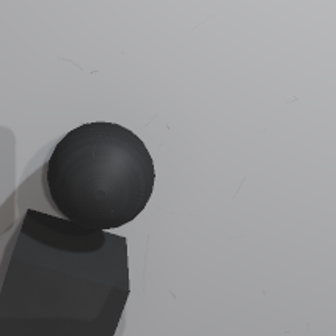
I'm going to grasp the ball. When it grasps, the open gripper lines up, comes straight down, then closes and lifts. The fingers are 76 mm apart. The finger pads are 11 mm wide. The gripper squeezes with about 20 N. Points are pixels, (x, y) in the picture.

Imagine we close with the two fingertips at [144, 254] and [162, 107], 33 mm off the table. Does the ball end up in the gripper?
No
